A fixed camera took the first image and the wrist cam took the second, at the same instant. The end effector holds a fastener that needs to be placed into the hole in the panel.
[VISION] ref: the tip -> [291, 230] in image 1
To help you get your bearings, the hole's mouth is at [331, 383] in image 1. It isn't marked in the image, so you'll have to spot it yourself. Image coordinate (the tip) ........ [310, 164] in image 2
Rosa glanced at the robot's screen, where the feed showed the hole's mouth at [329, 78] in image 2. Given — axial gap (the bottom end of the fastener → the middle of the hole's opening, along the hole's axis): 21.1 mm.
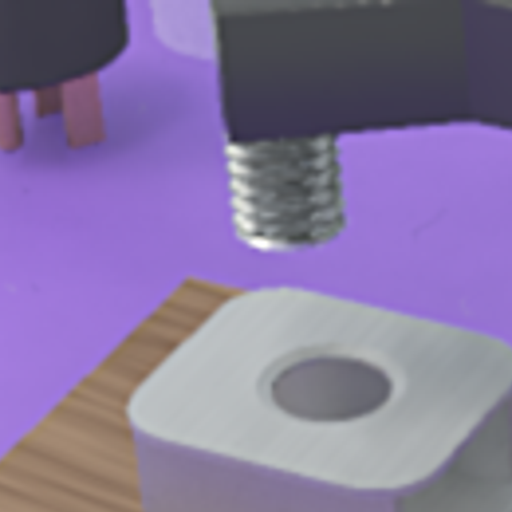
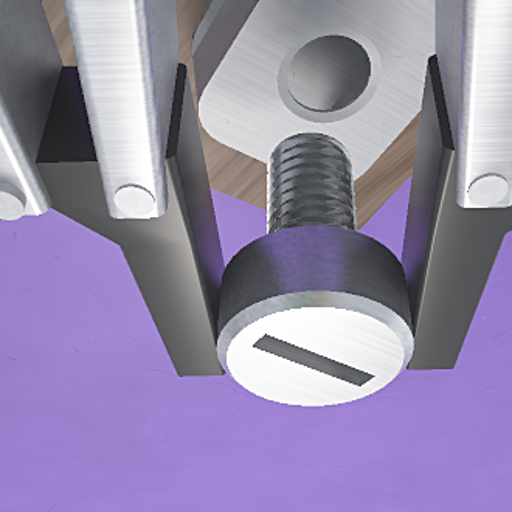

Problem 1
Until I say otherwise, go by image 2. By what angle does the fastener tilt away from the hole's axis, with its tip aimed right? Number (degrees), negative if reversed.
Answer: 7.5
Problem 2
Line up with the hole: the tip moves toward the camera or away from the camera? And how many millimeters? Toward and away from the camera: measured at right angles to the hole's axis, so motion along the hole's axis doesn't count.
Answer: toward, 1.6 mm
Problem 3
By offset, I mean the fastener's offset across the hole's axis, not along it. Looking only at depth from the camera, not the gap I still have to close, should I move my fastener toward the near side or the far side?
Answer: Toward the near side.
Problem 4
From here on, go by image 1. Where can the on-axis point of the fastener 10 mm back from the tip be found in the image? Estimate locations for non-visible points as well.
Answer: [284, 162]
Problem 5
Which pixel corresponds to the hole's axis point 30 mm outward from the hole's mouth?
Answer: [316, 197]
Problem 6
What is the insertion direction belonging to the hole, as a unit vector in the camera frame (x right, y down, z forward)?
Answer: [-0.03, 0.76, 0.65]
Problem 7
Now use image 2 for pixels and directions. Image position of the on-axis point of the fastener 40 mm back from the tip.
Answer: [314, 338]
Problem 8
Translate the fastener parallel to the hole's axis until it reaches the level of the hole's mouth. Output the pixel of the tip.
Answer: [294, 95]
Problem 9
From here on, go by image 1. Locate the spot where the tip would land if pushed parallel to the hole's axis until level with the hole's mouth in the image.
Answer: [302, 358]
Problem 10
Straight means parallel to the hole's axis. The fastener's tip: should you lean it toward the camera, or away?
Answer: away
